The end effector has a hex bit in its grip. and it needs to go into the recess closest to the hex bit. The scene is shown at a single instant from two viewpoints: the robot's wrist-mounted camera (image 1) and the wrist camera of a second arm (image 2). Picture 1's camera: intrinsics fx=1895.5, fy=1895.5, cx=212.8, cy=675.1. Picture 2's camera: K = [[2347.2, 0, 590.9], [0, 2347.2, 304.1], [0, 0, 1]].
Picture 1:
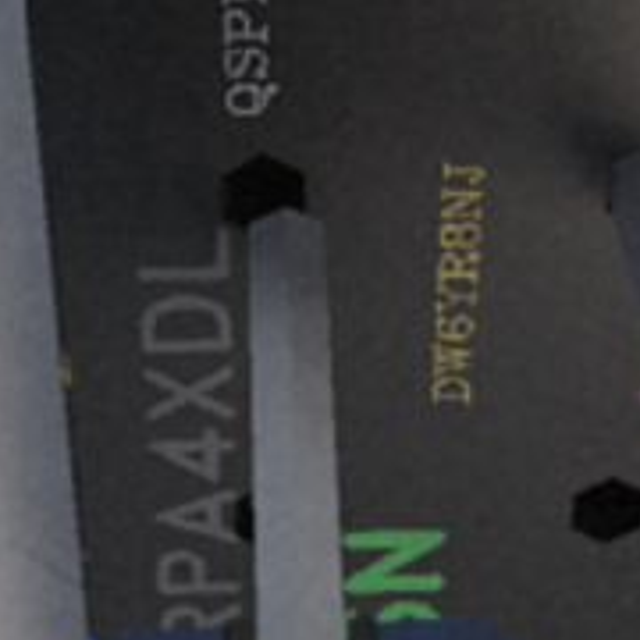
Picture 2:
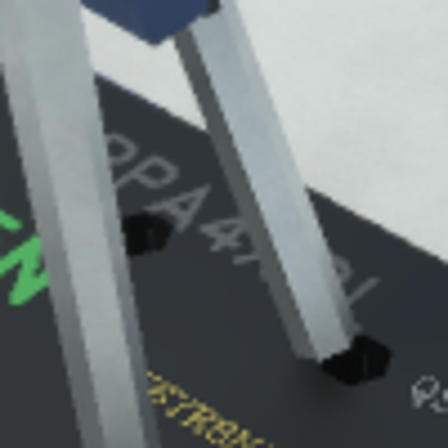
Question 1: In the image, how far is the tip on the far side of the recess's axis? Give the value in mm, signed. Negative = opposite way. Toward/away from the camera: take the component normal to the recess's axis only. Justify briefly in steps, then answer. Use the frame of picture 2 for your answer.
Picture 2: tip at (327, 344), recess at (357, 360)
Picture 1: tip at (286, 235), recess at (264, 197)
Let g be the gap along the axis, d the offset away from picture 2's camera, and s the offset to the right in picture 2
s ≈ -2.3 mm
In picture 2 it looks 1.5 mm out along the axis: 0.71 g + 0.7 d + 0.01 s = 1.5
In picture 1 it looks 1.4 mm across the axis (right is positive): -0.69 d - 0.72 s = 1.4
Solving: g = 1.8 mm, d = 0.4 mm
=> +0.4
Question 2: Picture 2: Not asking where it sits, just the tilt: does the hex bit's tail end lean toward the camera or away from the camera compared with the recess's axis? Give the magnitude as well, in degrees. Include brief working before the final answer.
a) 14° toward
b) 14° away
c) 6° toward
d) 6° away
If it were straight, the hex bit would be seen about 46° from end-on
It's seen about 60° from end-on
Its tail end leans 60 - 46 = 14° away from the camera, so its tip points toward the camera
=> b
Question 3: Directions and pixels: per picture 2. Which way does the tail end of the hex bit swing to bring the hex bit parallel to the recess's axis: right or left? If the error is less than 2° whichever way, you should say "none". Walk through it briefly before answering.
Tip at (327, 344)
20 mm back along its center line: (248, 136)
If it were straight, that would be at (308, 157)
The difference has a component of 58.3 px left
At about 13.06 px/mm, that's 58.3 / 13.06 = 4.5 mm
Its tail end leans asin(4.5 / 20) = 13° that way, so its tip points right
=> right
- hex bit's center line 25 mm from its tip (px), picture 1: (298, 554)
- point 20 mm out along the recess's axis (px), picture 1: (267, 360)
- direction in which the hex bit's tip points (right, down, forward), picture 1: [-0.01, -0.86, 0.51]
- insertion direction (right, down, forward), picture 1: [0.01, -0.65, 0.76]
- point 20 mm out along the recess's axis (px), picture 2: (339, 175)
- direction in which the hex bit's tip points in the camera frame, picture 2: [0.25, 0.82, 0.51]
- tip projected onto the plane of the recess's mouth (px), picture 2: (329, 359)
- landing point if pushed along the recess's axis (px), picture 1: (285, 222)
